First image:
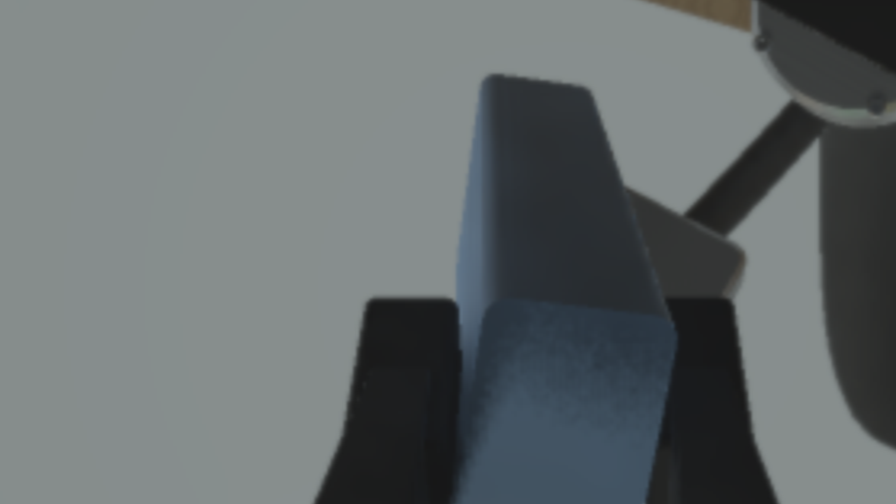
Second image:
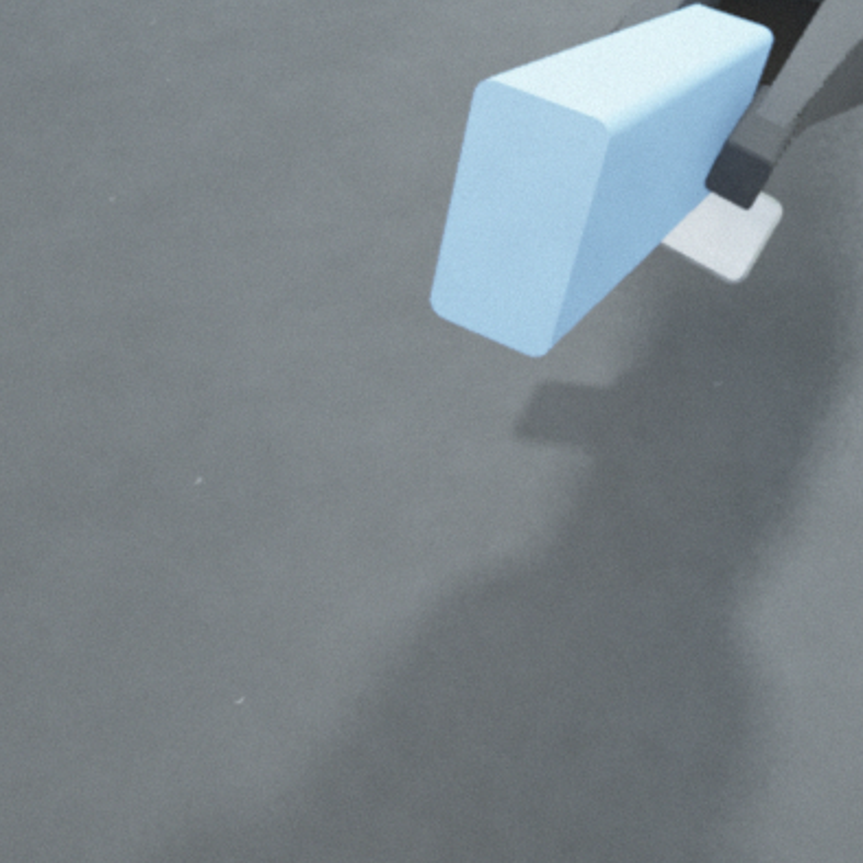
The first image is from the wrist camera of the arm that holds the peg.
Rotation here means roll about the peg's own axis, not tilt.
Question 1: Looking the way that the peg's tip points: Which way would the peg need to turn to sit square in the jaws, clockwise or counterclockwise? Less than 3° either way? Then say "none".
counterclockwise
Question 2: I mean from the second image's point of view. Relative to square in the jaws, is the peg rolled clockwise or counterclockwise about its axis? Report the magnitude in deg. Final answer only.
counterclockwise, 9°
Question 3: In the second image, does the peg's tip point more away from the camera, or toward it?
toward
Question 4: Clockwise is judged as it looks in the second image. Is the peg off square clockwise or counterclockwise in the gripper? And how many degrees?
counterclockwise, 9°
